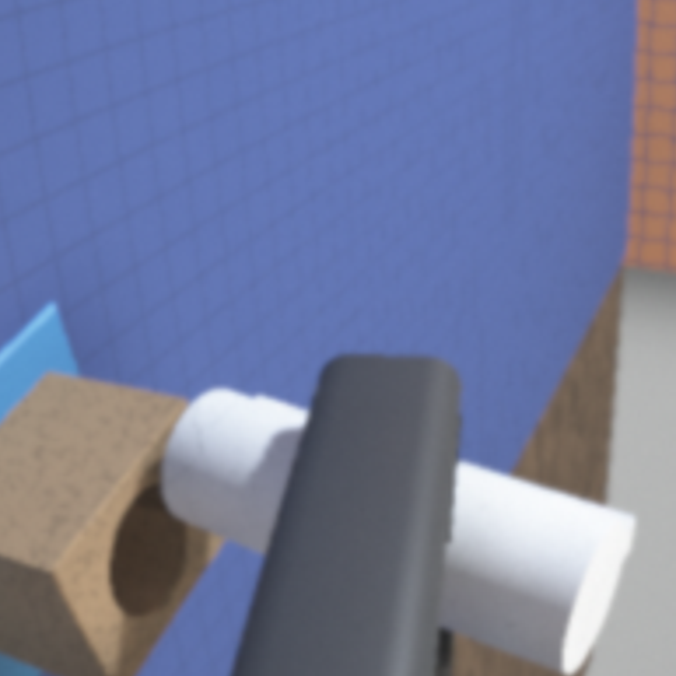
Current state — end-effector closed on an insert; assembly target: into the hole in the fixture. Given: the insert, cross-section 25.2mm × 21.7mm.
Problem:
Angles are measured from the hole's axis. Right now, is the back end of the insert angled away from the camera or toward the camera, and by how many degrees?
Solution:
Toward the camera, 4.0 degrees
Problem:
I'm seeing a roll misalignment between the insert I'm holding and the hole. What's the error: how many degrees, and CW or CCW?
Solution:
6.2° CW
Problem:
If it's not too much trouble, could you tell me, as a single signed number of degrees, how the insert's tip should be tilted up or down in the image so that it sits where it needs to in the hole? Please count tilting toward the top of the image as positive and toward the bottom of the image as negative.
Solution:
-7.4°
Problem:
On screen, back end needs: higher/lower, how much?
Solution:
Higher, 7.4°
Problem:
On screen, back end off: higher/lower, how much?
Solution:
Lower, 7.4°
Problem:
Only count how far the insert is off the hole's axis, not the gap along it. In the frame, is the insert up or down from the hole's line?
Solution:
It's up from the line in the frame.
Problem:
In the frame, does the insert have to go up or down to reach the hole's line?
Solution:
It has to go down in the frame.
